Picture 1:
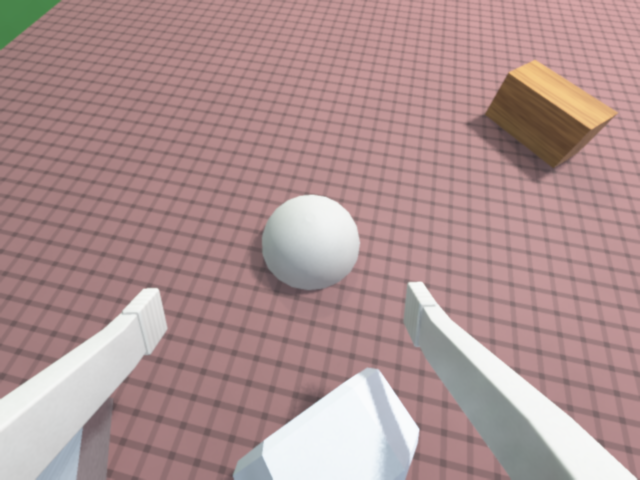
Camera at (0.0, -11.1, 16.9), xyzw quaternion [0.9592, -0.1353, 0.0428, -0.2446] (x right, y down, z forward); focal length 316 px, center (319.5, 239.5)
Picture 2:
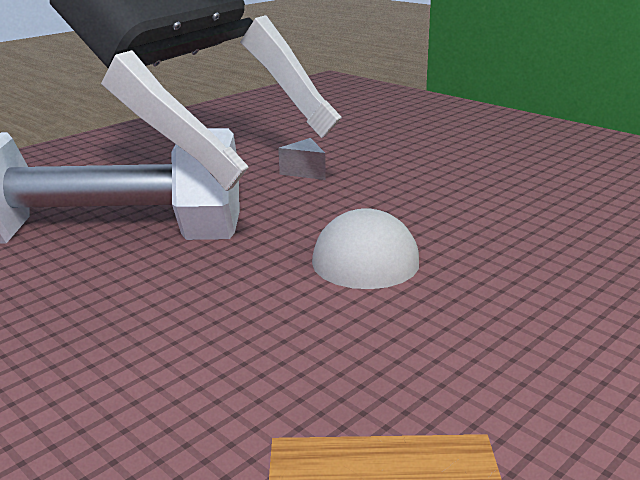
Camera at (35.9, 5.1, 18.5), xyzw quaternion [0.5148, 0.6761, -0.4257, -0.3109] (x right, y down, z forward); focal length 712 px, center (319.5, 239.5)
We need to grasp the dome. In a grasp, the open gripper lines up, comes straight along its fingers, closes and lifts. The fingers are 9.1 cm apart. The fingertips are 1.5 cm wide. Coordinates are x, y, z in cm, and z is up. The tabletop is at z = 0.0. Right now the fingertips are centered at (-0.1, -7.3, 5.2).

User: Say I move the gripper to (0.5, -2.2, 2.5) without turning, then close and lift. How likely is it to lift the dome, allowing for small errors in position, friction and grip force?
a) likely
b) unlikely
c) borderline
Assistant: b
